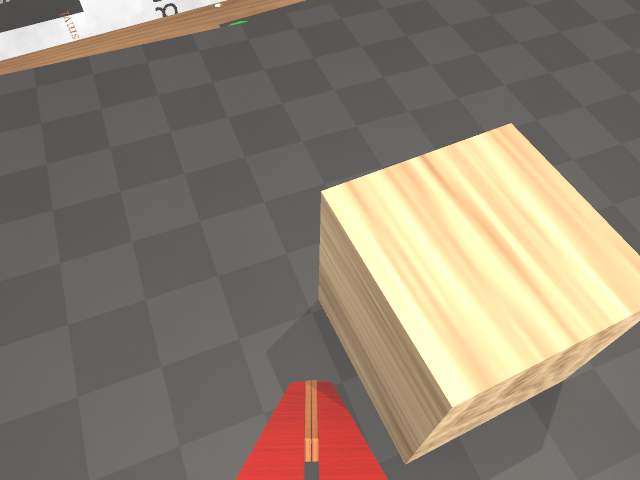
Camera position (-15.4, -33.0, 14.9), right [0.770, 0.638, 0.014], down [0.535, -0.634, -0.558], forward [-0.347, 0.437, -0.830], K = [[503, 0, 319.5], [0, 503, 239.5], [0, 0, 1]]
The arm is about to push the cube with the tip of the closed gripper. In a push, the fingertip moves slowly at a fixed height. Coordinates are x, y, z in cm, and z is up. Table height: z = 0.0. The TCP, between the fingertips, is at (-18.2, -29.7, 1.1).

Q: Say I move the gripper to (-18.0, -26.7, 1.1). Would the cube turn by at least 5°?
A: Yes

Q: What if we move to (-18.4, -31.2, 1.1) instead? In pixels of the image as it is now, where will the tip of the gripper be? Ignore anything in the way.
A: (268, 427)
